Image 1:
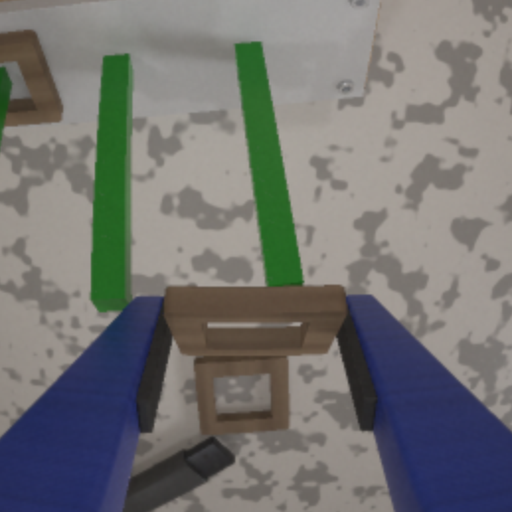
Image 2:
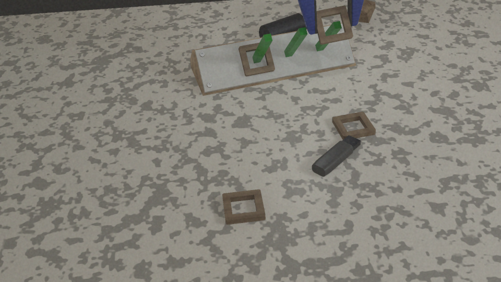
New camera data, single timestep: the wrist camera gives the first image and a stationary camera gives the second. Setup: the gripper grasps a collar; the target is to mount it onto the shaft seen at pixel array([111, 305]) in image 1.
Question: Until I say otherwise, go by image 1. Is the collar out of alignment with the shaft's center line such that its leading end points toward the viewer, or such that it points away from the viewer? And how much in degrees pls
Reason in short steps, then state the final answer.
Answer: Leading end at [254, 313]
10 mm back along its center line: [254, 366]
If it were straight, that would be at [261, 365]
The difference has a component of 0.6 px away from the viewer
At about 1.53 px/mm, that's 0.6 / 1.53 = 0.4 mm
Its rear end leans asin(0.4 / 10) = 2° that way, so its leading end points toward the viewer
=> Toward, 2°

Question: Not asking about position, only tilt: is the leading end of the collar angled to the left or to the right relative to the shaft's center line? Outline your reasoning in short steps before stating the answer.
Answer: Leading end at [254, 313]
10 mm back along its center line: [254, 366]
If it were straight, that would be at [261, 365]
The difference has a component of 6.0 px to the left
At about 5.73 px/mm, that's 6.0 / 5.73 = 1.0 mm
Its rear end leans asin(1.0 / 10) = 6° that way, so its leading end points to the right
=> Right

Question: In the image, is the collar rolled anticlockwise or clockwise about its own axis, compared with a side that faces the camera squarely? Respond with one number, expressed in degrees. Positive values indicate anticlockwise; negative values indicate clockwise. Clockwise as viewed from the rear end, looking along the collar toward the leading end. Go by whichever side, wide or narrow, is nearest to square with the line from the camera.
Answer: -1
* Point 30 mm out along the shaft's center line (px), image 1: [115, 467]
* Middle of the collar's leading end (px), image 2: [332, 25]
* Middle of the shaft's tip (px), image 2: [303, 31]
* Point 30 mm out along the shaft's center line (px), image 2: [311, 18]
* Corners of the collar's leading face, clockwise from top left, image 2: [312, 13], [344, 6], [352, 38], [320, 45]
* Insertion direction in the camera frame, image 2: [-0.15, 0.19, 0.97]
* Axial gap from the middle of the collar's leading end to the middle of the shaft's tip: 3.4 mm
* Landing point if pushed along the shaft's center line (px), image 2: [331, 27]
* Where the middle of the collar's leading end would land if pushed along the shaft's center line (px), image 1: [252, 296]

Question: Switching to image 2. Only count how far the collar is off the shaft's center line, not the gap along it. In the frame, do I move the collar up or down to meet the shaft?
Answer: down

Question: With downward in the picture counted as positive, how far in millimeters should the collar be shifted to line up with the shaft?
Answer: +5.1 mm
